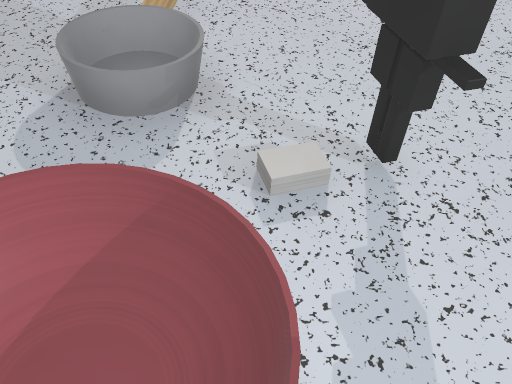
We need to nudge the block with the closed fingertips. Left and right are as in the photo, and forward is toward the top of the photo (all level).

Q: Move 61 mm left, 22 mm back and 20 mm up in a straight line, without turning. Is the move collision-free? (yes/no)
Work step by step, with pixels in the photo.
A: Path of the gripper's tip: (380, 151) to (300, 146)
Height above the table: 8 mm to 28 mm
Nothing is in the way.
Answer: yes
